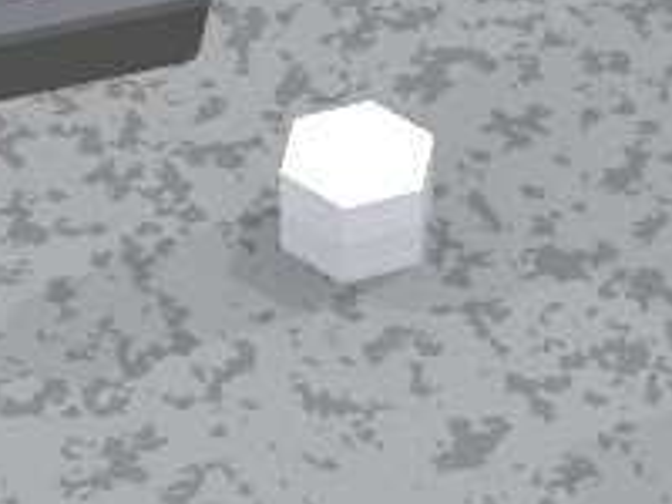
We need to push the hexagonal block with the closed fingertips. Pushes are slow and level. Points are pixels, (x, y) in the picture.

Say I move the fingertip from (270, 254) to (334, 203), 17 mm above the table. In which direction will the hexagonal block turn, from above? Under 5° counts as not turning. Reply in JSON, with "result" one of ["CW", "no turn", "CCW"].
{"result": "no turn"}
